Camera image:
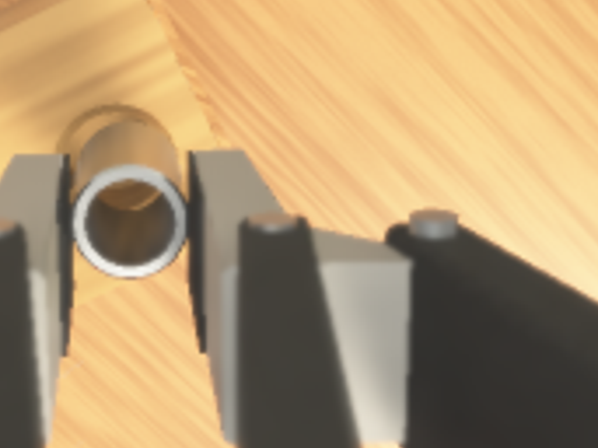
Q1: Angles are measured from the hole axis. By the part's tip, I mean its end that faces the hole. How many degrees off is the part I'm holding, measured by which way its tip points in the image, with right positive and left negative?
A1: 2.3°
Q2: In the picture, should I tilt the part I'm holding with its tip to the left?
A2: Yes
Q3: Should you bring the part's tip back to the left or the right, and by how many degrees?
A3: The left, 2.3°
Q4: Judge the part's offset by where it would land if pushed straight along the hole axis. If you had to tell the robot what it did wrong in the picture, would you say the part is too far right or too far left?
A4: I'd say it's too far right.
